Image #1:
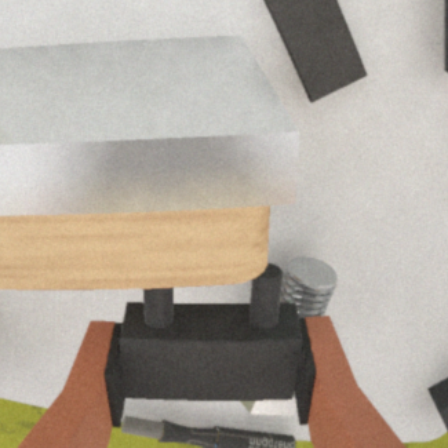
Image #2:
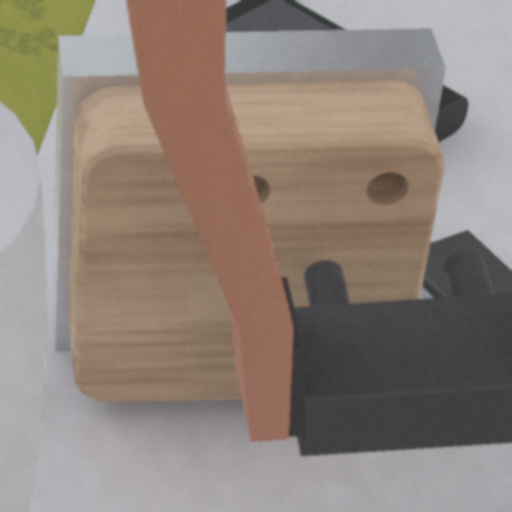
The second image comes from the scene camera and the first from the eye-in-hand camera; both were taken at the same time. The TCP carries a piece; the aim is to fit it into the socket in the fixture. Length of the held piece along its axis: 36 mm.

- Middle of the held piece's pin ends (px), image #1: [212, 270]
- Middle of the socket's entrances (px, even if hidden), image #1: [152, 259]
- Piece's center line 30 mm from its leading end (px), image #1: [209, 365]
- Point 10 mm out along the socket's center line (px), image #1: [155, 299]
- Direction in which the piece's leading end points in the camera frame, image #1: [-0.04, -0.93, -0.37]
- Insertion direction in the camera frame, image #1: [-0.06, -0.94, -0.35]
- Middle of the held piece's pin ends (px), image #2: [392, 267]
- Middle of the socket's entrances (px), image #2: [318, 190]
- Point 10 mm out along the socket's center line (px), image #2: [327, 227]
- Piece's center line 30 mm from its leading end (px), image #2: [424, 392]
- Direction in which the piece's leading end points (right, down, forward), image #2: [-0.01, -0.68, 0.73]
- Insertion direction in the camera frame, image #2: [-0.02, -0.67, 0.75]
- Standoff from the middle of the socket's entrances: 10.1 mm
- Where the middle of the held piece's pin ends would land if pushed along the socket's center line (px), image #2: [382, 230]
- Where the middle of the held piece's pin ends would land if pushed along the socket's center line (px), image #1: [212, 231]

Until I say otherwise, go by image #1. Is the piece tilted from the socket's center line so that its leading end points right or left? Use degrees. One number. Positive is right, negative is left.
0.9

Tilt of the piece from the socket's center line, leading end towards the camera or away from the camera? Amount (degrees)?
Towards, 1.3 degrees

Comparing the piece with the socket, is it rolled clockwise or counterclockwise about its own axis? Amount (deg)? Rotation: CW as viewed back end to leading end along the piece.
Counterclockwise, 4.3 degrees

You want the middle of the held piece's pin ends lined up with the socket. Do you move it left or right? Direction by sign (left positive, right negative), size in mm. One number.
12.0

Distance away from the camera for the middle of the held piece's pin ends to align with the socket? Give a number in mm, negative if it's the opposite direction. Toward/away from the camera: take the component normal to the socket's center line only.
-9.4

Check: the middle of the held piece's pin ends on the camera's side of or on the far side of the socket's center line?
Far side

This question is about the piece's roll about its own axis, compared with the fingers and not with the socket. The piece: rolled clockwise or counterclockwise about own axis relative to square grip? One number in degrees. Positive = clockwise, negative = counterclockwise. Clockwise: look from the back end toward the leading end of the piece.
-0.6
